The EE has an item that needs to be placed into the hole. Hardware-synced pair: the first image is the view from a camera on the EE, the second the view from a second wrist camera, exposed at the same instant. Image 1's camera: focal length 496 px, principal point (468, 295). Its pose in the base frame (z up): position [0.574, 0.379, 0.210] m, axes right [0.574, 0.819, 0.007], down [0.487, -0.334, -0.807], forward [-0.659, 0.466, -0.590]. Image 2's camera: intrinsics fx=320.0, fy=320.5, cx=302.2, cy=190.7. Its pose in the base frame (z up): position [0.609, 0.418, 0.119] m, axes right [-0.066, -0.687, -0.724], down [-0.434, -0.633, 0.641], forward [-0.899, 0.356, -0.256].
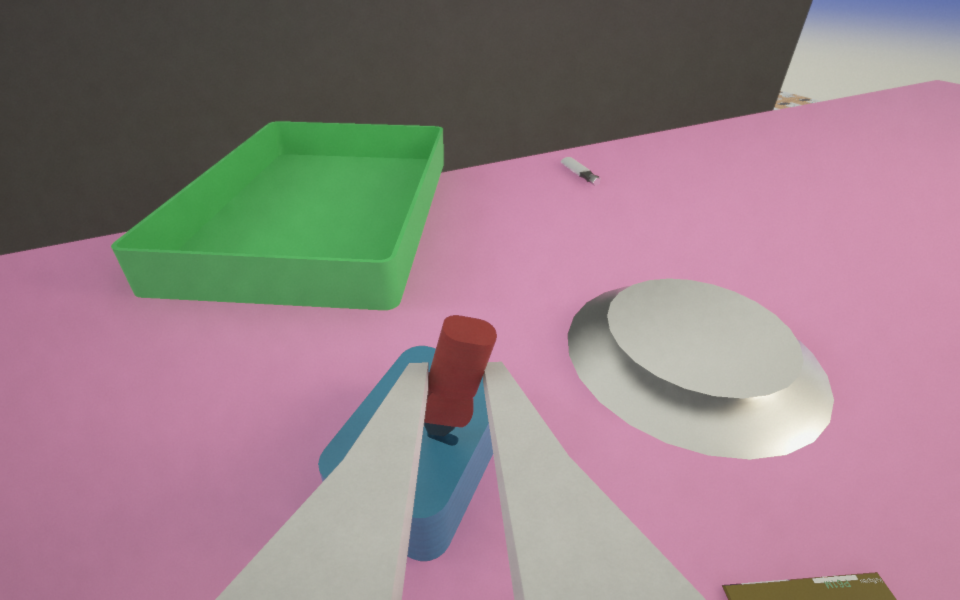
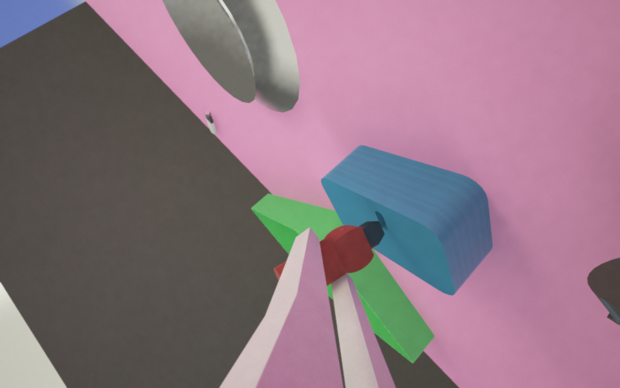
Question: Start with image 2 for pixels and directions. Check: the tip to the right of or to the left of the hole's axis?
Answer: right

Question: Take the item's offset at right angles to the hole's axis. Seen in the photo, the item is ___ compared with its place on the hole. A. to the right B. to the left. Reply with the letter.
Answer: A

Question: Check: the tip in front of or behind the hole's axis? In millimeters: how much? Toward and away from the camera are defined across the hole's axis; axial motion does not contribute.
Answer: 1 mm behind

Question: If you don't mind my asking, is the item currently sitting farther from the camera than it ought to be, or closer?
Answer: farther

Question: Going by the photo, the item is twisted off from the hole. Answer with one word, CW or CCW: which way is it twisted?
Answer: CCW

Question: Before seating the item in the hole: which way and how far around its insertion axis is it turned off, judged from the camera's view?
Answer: counterclockwise 26°

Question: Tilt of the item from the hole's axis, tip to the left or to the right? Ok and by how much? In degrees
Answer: 12 degrees right

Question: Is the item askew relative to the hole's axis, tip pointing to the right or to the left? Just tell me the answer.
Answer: right

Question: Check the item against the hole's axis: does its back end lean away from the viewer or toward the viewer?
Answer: toward
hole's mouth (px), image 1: (442, 436)
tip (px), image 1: (436, 432)
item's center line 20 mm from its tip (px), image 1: (449, 393)
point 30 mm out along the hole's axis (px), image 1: (440, 375)
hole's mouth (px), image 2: (381, 220)
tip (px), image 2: (380, 227)
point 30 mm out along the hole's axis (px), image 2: (332, 270)
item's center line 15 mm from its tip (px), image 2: (352, 245)
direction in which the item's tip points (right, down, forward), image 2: [0.85, -0.44, 0.30]
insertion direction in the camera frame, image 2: [0.72, -0.64, 0.26]
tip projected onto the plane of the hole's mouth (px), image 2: (384, 224)
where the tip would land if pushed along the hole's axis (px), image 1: (436, 436)

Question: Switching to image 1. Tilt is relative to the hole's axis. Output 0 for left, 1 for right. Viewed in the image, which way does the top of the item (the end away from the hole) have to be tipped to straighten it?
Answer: 0

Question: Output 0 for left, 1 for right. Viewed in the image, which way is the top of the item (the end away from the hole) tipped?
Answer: 1
